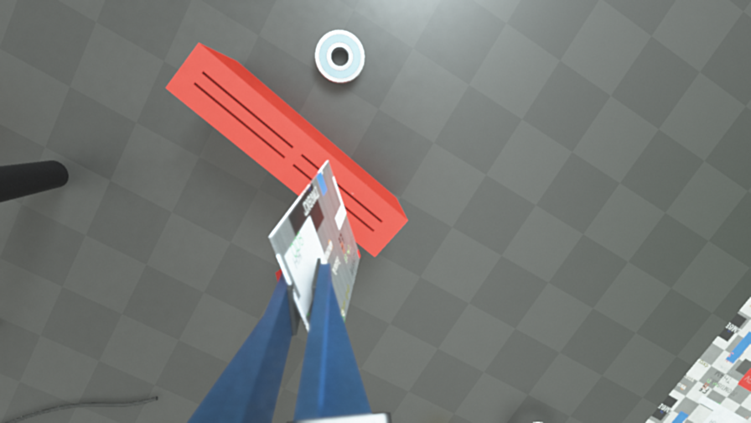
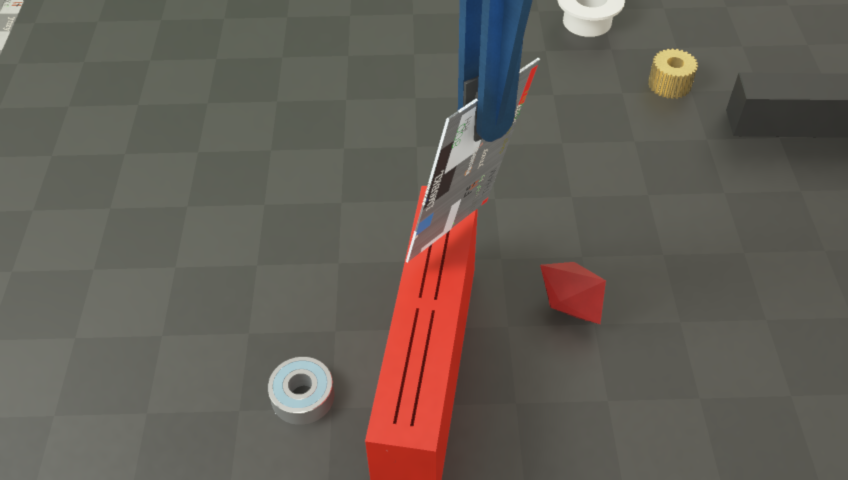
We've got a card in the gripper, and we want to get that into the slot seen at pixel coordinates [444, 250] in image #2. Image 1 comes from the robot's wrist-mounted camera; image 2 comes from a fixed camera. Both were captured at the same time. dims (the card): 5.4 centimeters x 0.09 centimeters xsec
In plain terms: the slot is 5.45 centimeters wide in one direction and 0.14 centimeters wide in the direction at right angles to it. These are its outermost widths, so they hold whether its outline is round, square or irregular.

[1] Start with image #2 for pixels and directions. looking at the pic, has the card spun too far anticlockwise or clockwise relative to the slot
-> clockwise

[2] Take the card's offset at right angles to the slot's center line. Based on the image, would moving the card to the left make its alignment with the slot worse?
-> No

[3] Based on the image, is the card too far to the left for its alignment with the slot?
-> No

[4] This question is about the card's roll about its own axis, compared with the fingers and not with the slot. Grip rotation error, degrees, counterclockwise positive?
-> +14°

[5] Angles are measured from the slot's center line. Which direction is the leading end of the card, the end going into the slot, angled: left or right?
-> left

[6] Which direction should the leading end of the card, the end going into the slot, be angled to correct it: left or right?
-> right

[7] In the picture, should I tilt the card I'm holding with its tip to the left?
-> No

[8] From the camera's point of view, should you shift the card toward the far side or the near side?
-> The near side

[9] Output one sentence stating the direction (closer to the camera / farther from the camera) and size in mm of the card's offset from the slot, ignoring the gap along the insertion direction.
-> The card is 7.1 mm farther from the camera.
